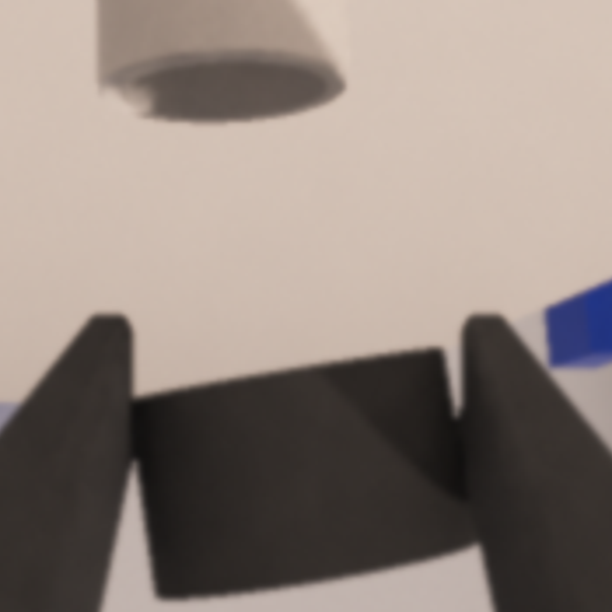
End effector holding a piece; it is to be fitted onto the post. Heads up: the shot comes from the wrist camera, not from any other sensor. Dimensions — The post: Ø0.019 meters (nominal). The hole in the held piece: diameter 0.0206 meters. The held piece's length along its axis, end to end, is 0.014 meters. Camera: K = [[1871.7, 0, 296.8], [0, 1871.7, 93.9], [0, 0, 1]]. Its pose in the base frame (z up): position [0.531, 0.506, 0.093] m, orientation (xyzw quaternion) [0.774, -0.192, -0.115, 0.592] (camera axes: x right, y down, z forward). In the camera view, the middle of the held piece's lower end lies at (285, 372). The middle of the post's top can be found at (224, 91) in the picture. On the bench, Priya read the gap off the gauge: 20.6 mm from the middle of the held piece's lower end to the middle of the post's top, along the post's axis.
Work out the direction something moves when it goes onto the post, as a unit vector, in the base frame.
[0.00, 0.00, -1.00]
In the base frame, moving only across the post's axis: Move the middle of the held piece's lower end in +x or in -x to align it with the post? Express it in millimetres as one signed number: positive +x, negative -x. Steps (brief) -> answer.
Move right ≈ -3.6 mm, along [0.90, -0.45, 0.00]
Move away from the camera ≈ -4.7 mm, along [-0.45, -0.90, 0.00]
x: -3.6 × 0.9 + -4.7 × -0.45 = -1.1 mm
So: -1.1
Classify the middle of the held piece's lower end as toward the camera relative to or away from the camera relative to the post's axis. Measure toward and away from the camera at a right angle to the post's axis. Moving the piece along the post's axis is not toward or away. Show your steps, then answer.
Leading end at (285, 372), post at (224, 91)
Gap along the axis ≈ 20.6 mm
Pushed straight on, it lands at (272, 106)
Its miss has a component of 16.6 px away from the camera
Scale that way ≈ 3.56 px/mm
Offset = 16.6 / 3.56 = 4.7 mm
So: Away
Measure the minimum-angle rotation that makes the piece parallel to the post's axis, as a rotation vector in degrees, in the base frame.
[-8, -3, 0]
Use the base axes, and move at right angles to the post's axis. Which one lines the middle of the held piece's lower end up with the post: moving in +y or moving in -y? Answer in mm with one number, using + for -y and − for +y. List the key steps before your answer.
Move right ≈ -3.6 mm, along [0.90, -0.45, 0.00]
Move away from the camera ≈ -4.7 mm, along [-0.45, -0.90, 0.00]
y: -3.6 × -0.45 + -4.7 × -0.9 = 5.9 mm
So: -5.9
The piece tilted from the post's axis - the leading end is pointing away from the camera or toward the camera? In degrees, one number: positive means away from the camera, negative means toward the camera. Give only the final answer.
-6
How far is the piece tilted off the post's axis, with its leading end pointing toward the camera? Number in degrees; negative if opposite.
6
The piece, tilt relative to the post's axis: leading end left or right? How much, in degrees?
7° left
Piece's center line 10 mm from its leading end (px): (307, 508)
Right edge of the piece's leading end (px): (443, 346)
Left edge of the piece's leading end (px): (125, 399)
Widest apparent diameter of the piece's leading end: 322 px
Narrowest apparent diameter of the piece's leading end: 8 px
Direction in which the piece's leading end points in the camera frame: [-0.16, -0.97, 0.17]
